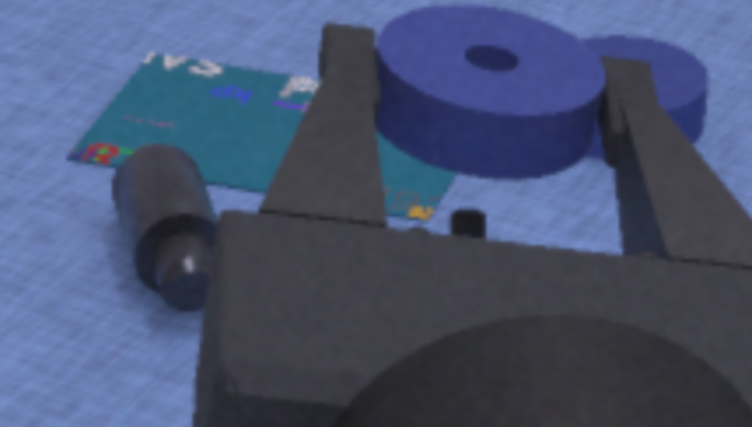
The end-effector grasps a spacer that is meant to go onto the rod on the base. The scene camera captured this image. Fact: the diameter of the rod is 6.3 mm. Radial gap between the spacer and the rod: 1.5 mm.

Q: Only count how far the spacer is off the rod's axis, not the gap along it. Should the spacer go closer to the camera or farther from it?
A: Farther

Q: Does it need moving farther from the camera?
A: Yes.

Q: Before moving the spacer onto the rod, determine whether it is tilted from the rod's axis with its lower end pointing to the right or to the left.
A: Left

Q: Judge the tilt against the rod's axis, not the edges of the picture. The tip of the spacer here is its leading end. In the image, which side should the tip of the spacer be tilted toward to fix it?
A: Right

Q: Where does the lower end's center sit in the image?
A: (478, 123)

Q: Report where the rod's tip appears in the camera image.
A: (468, 216)

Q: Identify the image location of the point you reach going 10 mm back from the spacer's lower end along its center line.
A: (489, 70)

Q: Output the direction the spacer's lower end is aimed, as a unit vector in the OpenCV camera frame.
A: [-0.13, 0.78, 0.62]

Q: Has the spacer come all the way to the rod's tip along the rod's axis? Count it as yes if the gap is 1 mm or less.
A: No

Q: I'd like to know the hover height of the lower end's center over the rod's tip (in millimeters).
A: 19.5

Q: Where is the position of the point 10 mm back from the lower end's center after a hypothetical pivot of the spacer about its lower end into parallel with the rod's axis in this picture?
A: (481, 69)

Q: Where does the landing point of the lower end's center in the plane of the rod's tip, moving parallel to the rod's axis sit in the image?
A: (474, 224)
